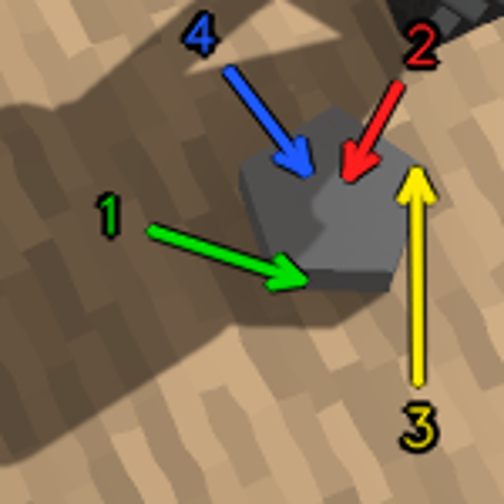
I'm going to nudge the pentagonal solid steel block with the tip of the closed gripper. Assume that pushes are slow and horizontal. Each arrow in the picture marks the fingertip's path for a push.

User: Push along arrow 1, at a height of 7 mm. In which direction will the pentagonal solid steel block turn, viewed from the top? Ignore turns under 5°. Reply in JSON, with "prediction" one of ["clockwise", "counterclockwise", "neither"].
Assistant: {"prediction": "counterclockwise"}
